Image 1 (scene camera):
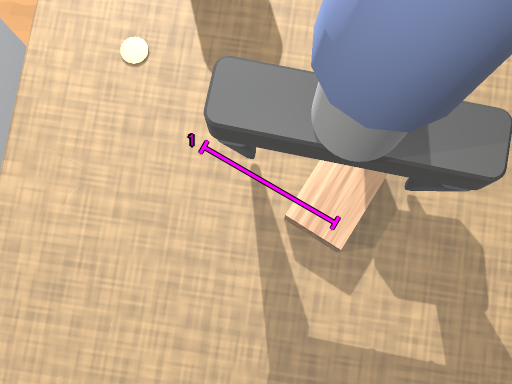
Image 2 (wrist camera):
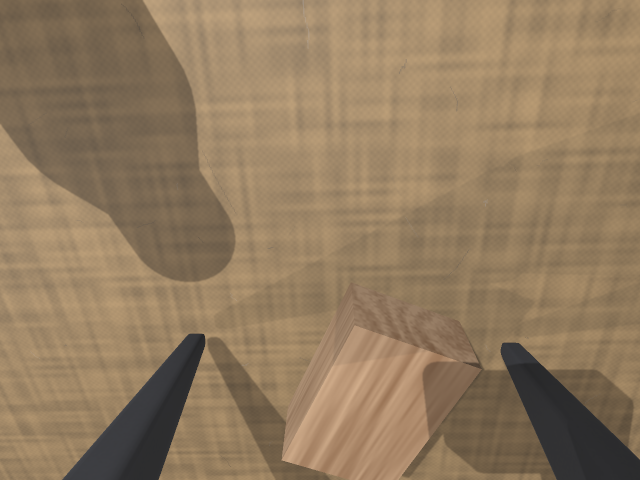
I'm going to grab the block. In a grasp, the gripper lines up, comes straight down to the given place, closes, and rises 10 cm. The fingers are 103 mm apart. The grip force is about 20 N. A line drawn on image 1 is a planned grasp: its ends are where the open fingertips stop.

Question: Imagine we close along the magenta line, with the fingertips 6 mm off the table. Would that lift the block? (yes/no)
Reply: no

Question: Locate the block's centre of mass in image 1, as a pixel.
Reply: [336, 194]
